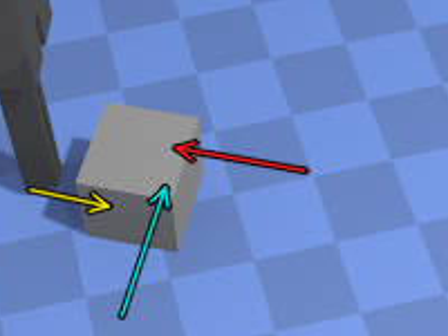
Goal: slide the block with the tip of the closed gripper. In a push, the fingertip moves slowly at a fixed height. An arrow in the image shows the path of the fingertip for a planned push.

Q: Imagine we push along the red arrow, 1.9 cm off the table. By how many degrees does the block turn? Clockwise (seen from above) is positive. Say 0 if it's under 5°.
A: -21

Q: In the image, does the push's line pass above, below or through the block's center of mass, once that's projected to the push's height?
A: Above it

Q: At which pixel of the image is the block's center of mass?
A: [142, 177]

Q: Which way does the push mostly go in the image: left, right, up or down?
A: left
